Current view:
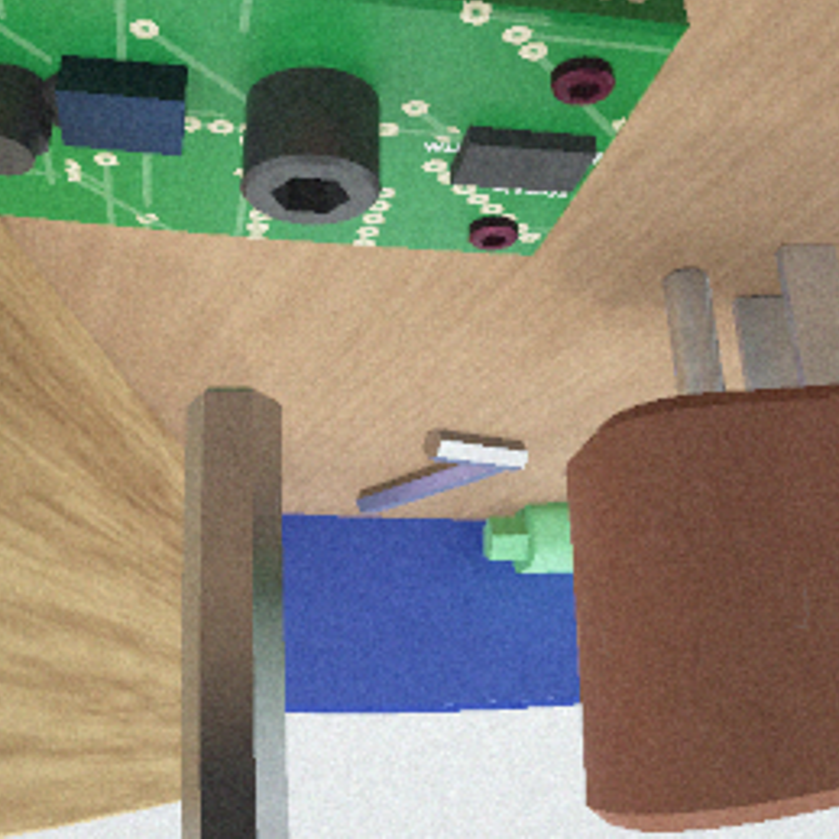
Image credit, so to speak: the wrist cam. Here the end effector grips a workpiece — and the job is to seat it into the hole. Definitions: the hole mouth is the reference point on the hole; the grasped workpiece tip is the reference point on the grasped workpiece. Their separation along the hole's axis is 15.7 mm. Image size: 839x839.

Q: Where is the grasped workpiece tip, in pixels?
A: (233, 400)

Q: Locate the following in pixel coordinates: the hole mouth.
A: (310, 195)

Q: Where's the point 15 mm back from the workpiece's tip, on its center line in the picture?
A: (232, 690)

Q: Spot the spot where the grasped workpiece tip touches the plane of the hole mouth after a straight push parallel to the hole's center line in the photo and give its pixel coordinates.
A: (247, 140)

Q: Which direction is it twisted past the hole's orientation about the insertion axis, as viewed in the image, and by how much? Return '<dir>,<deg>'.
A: counterclockwise,10

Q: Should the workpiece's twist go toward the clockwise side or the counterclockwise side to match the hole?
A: clockwise

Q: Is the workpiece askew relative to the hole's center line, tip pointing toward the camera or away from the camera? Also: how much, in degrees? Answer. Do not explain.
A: away, 4°

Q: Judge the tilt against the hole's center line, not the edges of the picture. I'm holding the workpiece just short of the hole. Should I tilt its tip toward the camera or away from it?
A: Toward the camera.

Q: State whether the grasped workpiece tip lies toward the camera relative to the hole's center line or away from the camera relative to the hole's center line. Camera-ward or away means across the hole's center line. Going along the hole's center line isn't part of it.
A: toward
